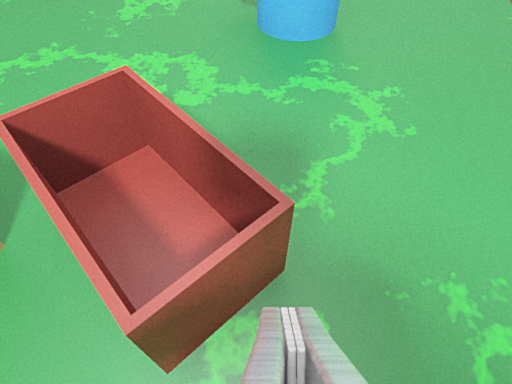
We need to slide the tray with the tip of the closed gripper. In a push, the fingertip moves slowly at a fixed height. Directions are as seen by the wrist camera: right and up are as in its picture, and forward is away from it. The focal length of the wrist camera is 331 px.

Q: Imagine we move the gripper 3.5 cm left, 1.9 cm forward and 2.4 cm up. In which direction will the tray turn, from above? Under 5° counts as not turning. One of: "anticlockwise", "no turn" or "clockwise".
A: no turn

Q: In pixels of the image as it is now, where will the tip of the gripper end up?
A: (186, 251)

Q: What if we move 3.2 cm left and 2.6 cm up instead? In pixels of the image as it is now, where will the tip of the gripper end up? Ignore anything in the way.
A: (185, 255)
